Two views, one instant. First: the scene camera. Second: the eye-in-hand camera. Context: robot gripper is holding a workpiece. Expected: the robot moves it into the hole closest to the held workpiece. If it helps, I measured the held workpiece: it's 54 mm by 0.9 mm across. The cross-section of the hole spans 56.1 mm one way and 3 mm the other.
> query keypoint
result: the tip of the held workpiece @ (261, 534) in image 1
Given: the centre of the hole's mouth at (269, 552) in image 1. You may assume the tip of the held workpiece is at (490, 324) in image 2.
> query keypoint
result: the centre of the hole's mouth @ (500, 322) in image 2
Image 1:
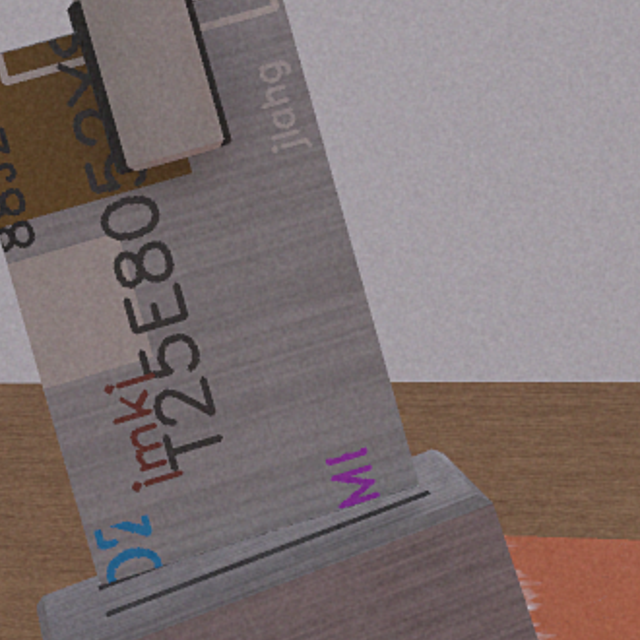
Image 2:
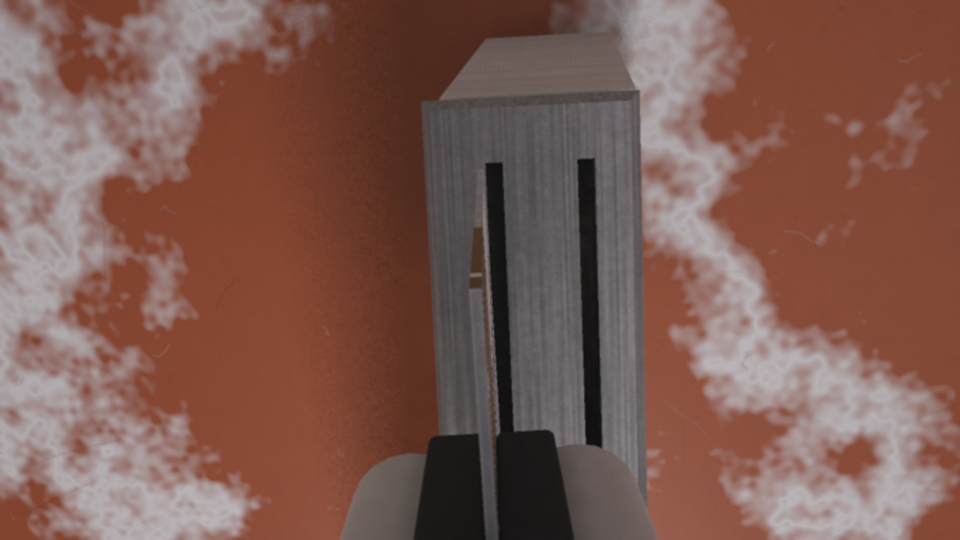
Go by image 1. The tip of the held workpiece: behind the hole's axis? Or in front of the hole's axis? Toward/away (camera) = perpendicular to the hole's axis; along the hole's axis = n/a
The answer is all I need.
in front
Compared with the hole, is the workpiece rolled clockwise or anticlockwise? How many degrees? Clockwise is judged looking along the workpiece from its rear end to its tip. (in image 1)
anticlockwise, 1°
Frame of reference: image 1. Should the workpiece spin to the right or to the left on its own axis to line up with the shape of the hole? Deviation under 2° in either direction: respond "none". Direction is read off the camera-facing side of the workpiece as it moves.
none
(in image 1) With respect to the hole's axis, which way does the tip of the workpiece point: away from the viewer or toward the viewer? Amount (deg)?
toward, 6°
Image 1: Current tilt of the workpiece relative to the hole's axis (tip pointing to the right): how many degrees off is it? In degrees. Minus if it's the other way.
-3
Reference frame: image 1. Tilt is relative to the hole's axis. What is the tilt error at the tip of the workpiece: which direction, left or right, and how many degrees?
Left, 3°
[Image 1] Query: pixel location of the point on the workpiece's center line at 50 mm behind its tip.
(176, 238)
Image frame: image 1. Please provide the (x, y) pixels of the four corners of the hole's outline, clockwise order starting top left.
(105, 612), (427, 489), (431, 494), (106, 617)
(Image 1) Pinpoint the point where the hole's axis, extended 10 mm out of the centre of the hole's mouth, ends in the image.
(249, 496)
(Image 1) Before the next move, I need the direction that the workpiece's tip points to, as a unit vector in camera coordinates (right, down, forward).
[0.27, 0.96, 0.06]
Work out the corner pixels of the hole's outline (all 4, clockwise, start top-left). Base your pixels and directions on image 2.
(485, 162), (502, 162), (515, 473), (499, 473)
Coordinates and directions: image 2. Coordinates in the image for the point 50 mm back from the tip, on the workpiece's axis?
(493, 441)
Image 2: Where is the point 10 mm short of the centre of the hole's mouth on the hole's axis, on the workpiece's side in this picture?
(496, 334)
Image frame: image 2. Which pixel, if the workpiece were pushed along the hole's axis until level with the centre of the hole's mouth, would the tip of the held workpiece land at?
(492, 320)
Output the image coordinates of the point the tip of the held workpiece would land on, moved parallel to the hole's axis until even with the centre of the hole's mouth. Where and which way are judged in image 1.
(268, 555)
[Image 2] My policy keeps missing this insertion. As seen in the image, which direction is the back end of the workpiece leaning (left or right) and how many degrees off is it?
Right, 6 degrees
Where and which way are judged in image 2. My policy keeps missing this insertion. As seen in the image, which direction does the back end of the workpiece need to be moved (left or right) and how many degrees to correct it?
Left, 6 degrees
